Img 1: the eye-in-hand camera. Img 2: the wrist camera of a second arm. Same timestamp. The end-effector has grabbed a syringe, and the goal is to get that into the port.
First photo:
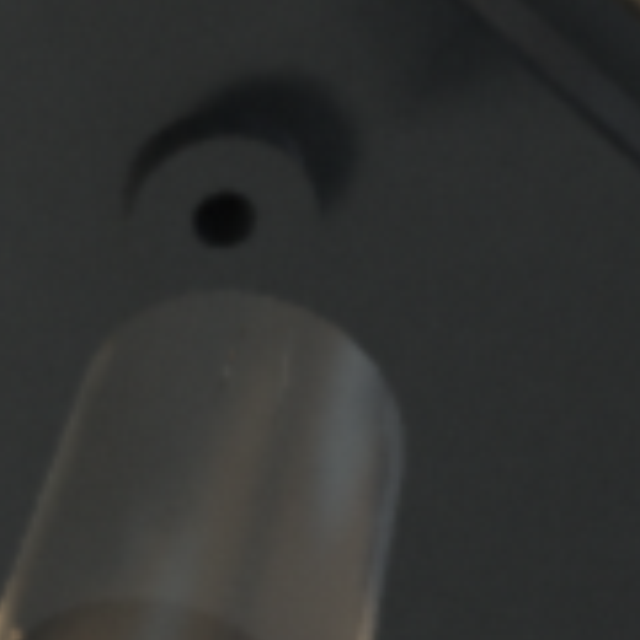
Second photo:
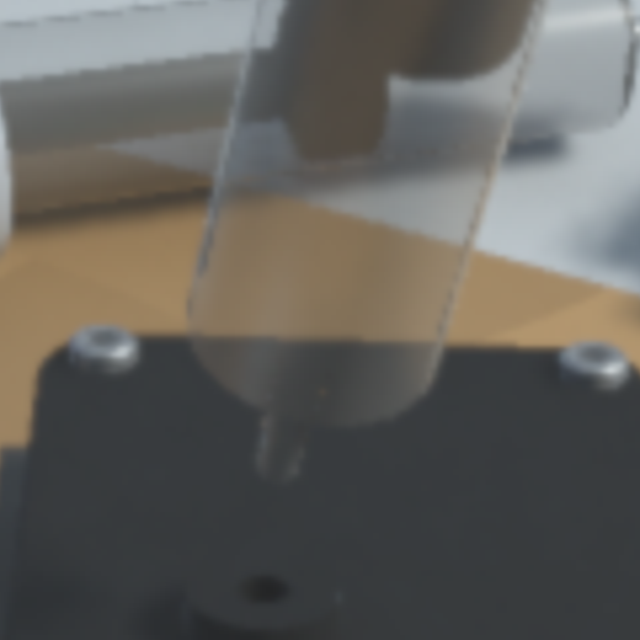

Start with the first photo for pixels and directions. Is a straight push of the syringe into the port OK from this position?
No. Swing the syringe's rear end 16° right and 8° farther from the camera, pivoting on its tip. Shift the syringe 0.7 mm left and 2.4 mm closer to the camera. Then push it straight in.

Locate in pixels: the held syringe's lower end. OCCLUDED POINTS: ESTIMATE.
(268, 325)

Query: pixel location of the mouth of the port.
(224, 220)

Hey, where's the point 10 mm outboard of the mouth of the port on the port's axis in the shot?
(250, 307)

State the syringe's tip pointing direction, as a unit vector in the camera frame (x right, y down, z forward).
[0.27, -0.38, 0.88]

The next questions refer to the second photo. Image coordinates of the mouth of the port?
(263, 589)

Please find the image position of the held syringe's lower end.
(275, 467)

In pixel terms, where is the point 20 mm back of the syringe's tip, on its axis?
(334, 251)

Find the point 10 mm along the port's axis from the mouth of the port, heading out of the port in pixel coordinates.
(267, 467)

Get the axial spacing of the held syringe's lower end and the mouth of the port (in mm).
8.7

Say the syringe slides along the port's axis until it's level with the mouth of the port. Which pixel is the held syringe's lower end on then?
(271, 573)

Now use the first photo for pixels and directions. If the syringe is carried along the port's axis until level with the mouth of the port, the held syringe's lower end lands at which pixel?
(245, 248)

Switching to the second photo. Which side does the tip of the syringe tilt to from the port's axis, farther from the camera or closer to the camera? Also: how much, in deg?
15° farther

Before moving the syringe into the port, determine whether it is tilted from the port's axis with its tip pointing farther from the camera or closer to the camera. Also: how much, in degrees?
15° farther

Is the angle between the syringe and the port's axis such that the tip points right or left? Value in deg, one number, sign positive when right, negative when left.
-10

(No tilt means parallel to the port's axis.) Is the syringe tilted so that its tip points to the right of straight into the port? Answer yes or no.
no

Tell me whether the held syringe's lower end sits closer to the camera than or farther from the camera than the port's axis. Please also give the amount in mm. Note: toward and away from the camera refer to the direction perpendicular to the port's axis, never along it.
2.5 mm farther
